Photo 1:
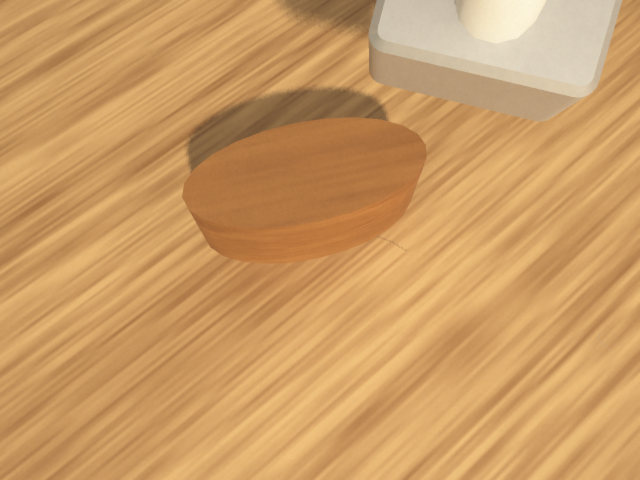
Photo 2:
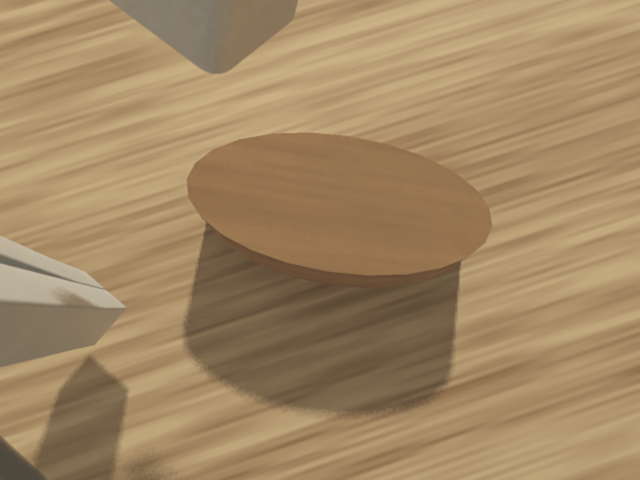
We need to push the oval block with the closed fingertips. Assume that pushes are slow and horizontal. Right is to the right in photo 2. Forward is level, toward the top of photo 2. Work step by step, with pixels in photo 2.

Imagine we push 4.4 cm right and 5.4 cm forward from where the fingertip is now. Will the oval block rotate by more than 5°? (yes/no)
Center of mass: [336, 216]
Path: [88, 308] to [249, 126]
Looking along the push, its line passes 3.7 cm left of the center of mass.
Pushing on the left turns it clockwise.
Answer: yes
